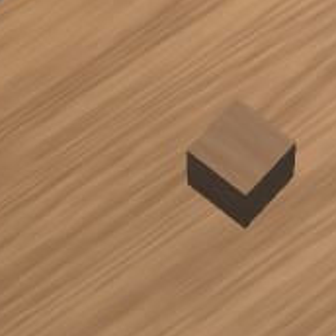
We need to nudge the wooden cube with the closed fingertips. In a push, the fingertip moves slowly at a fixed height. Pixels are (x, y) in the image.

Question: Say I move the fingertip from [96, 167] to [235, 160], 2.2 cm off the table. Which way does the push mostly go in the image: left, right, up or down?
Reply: right

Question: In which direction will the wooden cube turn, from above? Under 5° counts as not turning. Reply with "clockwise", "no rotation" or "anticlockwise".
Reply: no rotation
